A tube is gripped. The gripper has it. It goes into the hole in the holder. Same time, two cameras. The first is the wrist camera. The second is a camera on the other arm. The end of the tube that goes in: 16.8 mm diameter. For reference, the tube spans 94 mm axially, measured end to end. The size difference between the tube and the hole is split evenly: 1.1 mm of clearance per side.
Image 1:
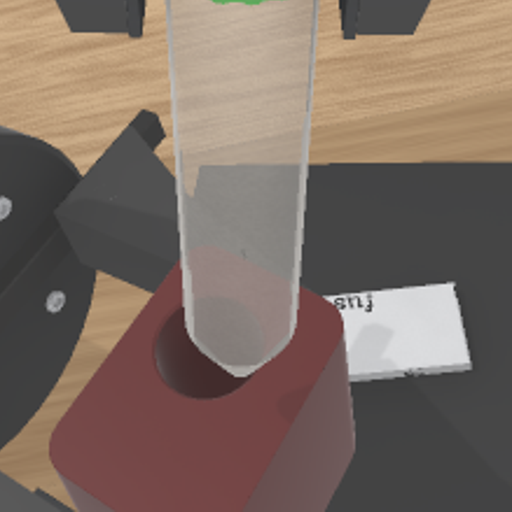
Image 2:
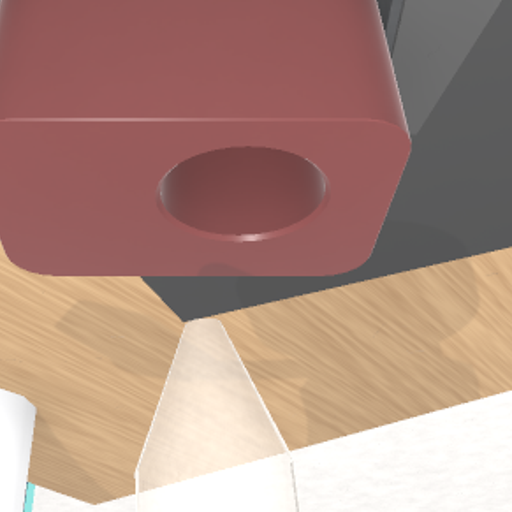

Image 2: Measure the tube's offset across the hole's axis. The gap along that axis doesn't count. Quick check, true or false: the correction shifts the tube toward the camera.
True
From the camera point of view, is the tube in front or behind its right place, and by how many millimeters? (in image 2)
Behind, 10.7 mm
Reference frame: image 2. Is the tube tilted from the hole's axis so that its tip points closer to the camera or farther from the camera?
Closer
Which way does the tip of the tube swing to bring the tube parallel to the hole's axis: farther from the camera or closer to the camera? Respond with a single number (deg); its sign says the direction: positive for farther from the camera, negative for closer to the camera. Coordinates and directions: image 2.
6
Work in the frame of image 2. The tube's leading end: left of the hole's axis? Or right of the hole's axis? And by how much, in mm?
Left, 5.1 mm
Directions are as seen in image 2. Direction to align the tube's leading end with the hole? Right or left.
Right
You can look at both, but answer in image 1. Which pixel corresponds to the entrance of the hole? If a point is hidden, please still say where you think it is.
(208, 344)
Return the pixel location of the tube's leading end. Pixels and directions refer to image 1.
(240, 364)
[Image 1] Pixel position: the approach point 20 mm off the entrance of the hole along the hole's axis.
(191, 279)
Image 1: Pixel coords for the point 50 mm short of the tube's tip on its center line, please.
(241, 164)
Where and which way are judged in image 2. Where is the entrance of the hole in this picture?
(242, 198)
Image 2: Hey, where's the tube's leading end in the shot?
(203, 323)
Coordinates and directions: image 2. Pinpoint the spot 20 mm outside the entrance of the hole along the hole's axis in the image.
(252, 373)
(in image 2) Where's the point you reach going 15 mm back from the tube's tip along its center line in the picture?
(214, 465)
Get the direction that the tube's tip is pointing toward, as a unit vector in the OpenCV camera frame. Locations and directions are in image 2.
[-0.07, -0.82, 0.57]
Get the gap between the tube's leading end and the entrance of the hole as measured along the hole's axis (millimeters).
10.3 mm
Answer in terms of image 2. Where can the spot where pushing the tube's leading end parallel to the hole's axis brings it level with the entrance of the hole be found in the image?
(202, 245)
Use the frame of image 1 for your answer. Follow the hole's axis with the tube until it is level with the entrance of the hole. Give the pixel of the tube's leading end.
(248, 396)
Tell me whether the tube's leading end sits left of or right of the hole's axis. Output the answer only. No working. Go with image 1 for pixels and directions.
Right
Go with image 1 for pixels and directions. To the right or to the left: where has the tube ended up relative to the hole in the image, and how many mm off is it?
To the right, 4.2 mm
